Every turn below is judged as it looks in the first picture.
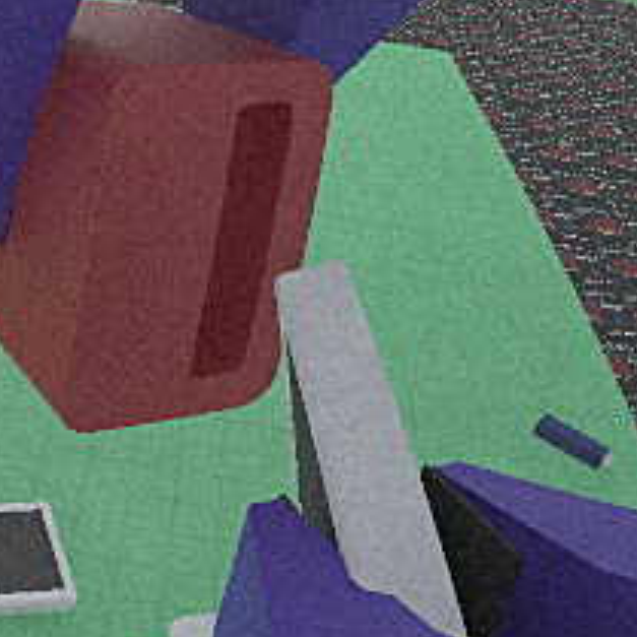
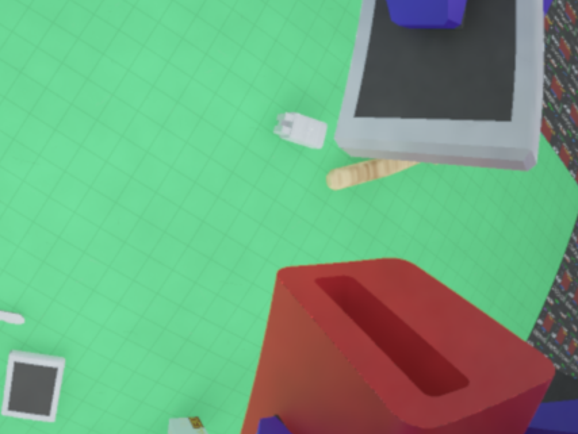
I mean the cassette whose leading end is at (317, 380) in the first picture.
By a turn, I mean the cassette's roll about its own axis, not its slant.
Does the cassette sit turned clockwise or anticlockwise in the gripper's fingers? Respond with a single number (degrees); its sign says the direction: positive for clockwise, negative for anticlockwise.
-22.6
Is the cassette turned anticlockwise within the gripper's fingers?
Yes
